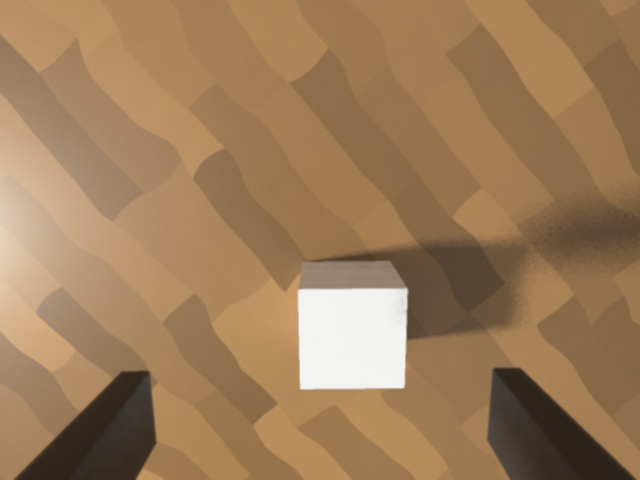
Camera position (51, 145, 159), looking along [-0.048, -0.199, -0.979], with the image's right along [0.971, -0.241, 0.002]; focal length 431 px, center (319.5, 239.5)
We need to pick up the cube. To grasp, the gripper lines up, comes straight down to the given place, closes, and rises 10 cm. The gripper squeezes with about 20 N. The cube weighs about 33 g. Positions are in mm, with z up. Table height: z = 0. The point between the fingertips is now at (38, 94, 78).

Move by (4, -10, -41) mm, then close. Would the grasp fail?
Yes

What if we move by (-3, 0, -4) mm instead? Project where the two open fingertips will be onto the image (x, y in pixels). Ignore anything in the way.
(147, 401) and (470, 398)

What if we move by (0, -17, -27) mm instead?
(209, 402) and (461, 400)

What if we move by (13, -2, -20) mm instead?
(234, 356) and (510, 354)

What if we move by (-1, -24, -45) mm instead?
(227, 393) and (445, 391)
